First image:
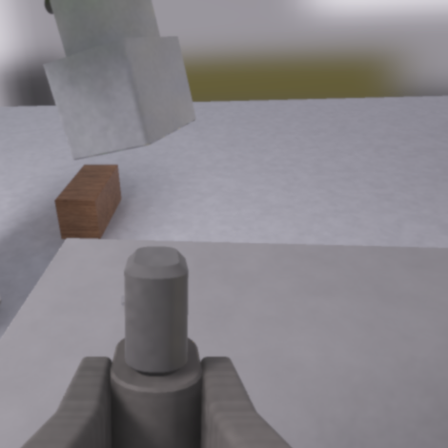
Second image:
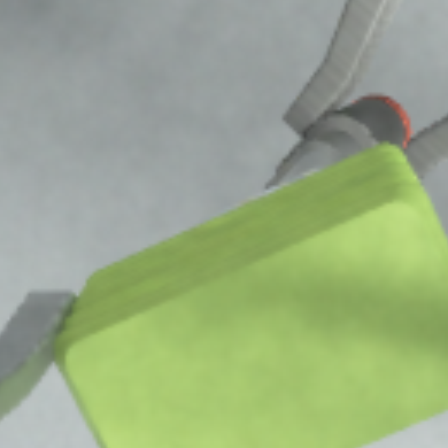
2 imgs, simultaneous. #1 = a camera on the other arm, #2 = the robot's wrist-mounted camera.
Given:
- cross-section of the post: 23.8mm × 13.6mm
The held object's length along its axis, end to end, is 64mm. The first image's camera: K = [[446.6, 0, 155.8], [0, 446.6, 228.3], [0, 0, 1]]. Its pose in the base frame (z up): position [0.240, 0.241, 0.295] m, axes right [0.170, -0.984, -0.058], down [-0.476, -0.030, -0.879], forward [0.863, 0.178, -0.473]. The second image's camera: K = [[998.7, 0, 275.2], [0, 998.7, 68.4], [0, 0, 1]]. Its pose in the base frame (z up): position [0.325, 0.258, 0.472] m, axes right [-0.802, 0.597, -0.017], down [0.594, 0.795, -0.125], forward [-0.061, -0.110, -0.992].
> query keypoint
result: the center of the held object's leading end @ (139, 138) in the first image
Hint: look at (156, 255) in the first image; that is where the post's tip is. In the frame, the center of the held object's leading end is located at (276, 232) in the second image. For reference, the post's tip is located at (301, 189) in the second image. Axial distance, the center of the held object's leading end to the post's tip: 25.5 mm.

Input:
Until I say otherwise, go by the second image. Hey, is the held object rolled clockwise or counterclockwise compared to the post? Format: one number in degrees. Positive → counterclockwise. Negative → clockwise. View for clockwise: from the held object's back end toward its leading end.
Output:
-24.2
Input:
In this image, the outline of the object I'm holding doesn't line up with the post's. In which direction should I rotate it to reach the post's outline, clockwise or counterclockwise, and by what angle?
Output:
Counterclockwise, 24.2°.
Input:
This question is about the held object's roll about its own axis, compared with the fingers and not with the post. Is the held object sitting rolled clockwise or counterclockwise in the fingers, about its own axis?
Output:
counterclockwise
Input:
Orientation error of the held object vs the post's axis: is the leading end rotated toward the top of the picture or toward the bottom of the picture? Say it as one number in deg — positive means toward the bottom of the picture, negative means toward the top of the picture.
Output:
-3.3
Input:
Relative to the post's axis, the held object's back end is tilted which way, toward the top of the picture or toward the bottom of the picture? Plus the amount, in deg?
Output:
down, 3.3°
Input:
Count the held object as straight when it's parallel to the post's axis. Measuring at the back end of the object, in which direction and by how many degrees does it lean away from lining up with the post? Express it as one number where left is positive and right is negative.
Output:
-16.2°
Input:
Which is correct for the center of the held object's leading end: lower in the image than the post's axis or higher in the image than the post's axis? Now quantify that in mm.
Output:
lower, 3.9 mm
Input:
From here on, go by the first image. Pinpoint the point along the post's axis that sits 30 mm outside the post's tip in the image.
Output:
(156, 116)
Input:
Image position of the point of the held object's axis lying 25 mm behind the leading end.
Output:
(107, 16)
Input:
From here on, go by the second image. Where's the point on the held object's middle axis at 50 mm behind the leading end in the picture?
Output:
(277, 329)
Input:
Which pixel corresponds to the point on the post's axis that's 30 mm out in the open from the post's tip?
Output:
(263, 217)
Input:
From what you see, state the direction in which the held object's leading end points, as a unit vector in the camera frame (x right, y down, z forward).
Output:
[0.00, -0.14, 0.99]
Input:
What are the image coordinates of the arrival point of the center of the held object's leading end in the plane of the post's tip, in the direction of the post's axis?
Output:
(307, 206)
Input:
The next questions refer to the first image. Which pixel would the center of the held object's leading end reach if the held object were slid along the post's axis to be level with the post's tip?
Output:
(140, 253)
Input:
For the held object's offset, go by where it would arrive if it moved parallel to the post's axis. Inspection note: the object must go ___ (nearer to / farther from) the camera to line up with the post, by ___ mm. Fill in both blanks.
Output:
Nearer to, 1.9 mm
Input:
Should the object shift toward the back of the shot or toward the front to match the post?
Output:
Toward the front
